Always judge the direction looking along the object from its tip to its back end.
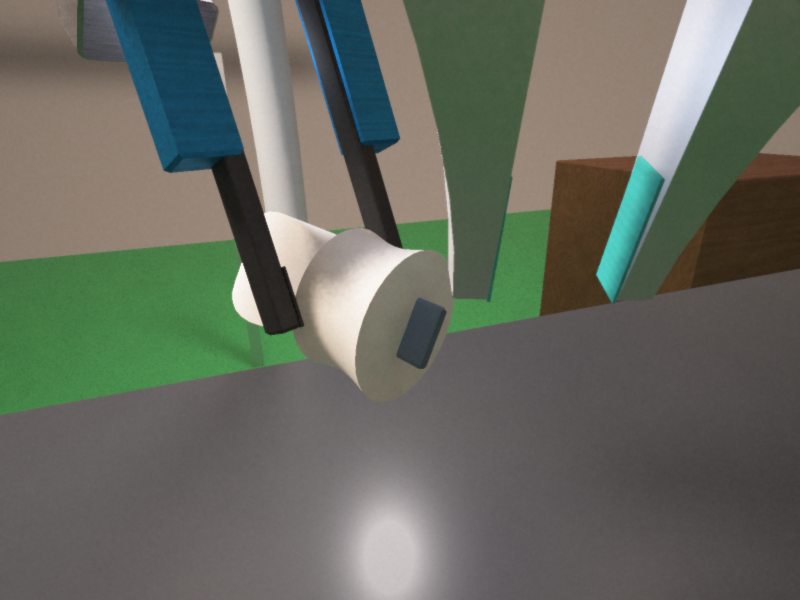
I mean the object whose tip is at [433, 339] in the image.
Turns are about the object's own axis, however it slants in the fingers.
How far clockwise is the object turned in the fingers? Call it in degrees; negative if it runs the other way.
27.2
